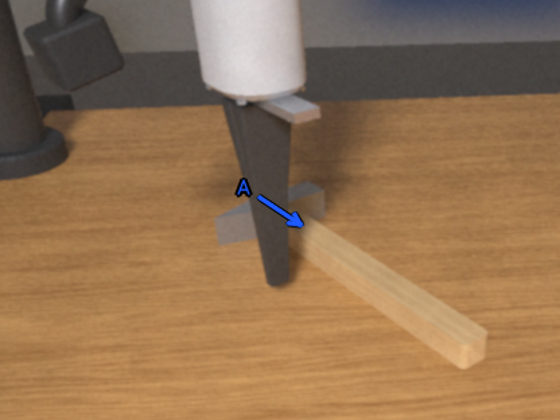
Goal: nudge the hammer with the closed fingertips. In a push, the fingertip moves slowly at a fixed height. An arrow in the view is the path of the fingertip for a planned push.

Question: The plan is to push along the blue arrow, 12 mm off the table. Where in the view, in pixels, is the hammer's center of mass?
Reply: [288, 219]

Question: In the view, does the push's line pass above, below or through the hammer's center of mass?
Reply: Through it

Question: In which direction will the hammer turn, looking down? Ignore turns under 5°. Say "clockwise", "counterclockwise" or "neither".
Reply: neither
